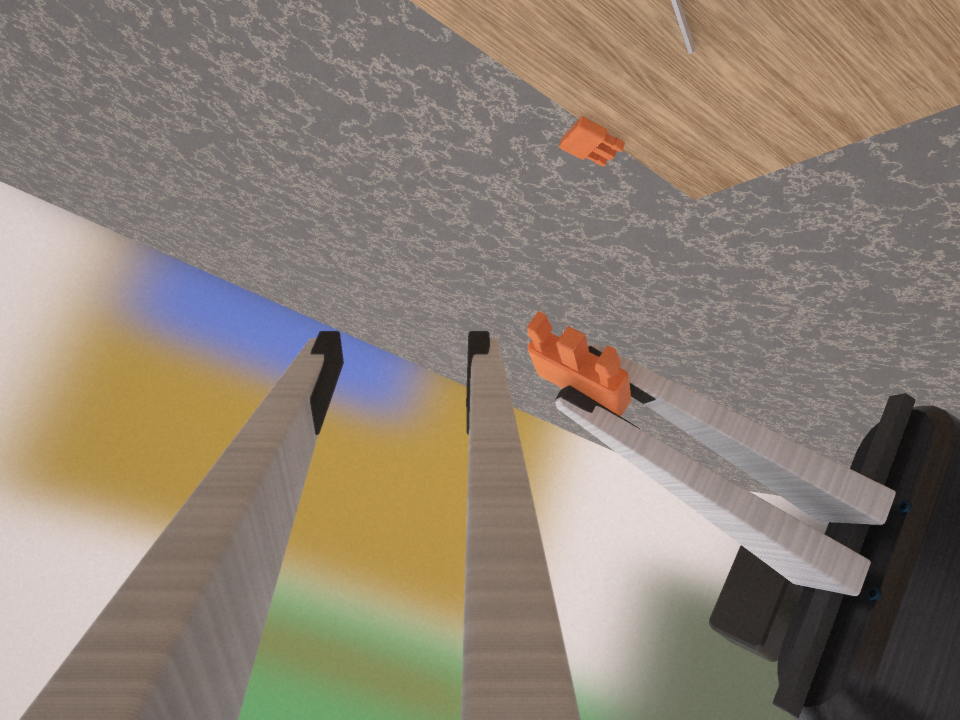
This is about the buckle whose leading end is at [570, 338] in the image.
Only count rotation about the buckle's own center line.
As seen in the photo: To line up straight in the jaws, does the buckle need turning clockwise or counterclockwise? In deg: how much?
5° counterclockwise
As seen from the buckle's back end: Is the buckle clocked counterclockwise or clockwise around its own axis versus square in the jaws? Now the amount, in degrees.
5° counterclockwise
